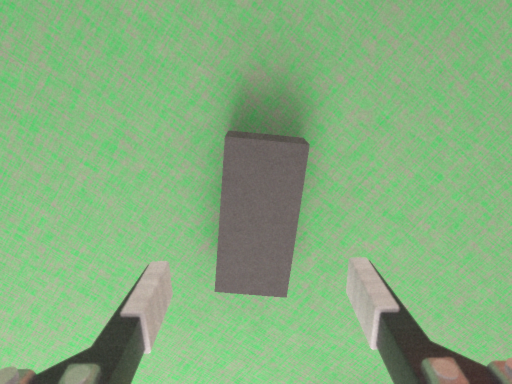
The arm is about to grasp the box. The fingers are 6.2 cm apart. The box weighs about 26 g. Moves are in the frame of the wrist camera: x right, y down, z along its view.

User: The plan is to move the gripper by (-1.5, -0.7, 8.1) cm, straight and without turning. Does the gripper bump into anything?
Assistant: Yes.

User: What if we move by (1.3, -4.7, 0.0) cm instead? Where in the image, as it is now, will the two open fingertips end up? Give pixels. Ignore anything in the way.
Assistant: (207, 146) and (383, 142)
